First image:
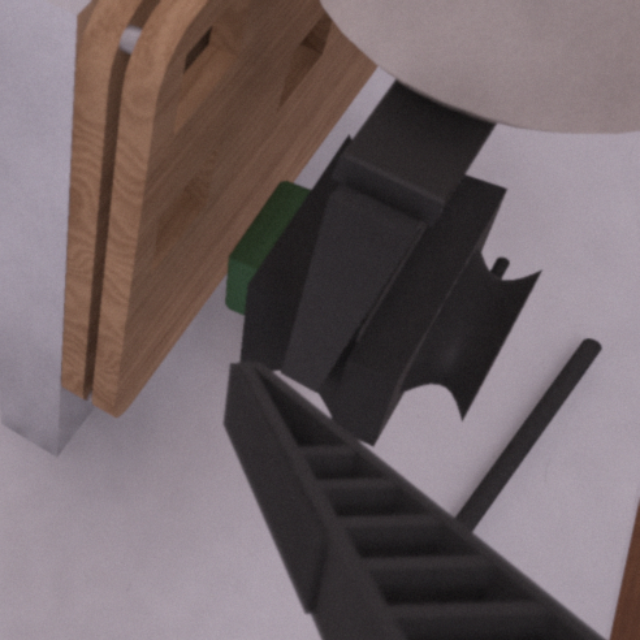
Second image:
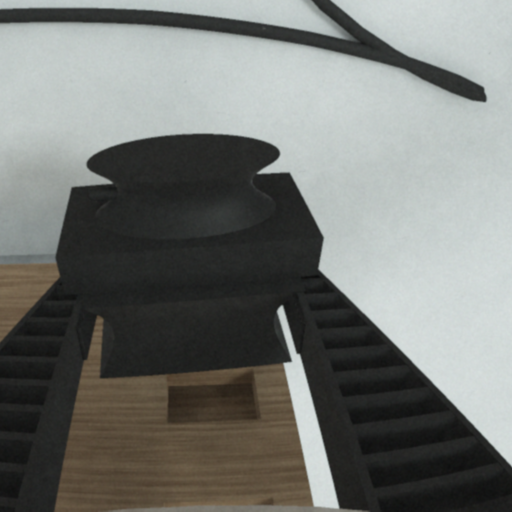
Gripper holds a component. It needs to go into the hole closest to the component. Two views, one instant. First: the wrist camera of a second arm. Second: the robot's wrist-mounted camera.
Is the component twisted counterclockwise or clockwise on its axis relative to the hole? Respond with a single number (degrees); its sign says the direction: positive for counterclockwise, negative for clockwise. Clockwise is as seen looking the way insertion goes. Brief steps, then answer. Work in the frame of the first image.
Across its tip, its midline runs from [226, 280] to [276, 207]
Matched to the hole, that would run from [226, 278] to [276, 210]
So it's rolled about 4° counterclockwise
So: 4

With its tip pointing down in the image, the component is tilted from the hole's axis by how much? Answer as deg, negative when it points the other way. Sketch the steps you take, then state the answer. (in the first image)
Tip at [251, 243]
50 mm back along its center line: [455, 325]
If it were straight, that would be at [448, 338]
The difference has a component of 14.8 px up in the image
At about 4.53 px/mm, that's 14.8 / 4.53 = 3.3 mm
Its tail end leans asin(3.3 / 50) = 4° that way, so its tip points down in the image
So: 4

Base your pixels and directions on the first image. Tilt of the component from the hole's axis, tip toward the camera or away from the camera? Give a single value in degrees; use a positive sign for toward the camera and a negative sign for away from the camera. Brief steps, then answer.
If it were straight, the component would be seen about 80° from end-on
It's seen about 76° from end-on
Its tail end leans 80 - 76 = 4° toward the camera, so its tip points away from the camera
So: -4

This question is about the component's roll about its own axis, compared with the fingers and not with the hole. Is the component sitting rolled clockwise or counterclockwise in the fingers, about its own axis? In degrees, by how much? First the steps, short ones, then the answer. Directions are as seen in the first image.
Across its tip, its midline runs from [226, 280] to [276, 207]
Square in the fingers, that would run from [226, 278] to [276, 210]
So it's rolled about 4° counterclockwise
So: counterclockwise, 4°

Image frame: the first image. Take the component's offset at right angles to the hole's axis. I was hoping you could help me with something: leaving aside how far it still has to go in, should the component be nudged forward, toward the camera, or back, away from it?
forward

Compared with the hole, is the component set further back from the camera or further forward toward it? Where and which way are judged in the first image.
Further back
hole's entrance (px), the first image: [184, 211]
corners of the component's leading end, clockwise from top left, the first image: [279, 181], [273, 232], [224, 303], [228, 256]
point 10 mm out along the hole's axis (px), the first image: [220, 229]
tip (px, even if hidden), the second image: [191, 341]
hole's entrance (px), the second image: [211, 394]
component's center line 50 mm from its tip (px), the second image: [185, 196]
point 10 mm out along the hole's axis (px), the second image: [212, 373]
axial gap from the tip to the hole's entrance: 16.6 mm
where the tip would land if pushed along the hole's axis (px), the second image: [192, 378]
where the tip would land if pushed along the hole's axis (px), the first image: [192, 214]

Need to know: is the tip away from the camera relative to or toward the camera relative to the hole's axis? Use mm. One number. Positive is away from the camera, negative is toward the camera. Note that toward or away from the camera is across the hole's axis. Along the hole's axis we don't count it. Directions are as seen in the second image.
6.9

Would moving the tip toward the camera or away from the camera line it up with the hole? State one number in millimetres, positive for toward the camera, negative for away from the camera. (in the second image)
6.9
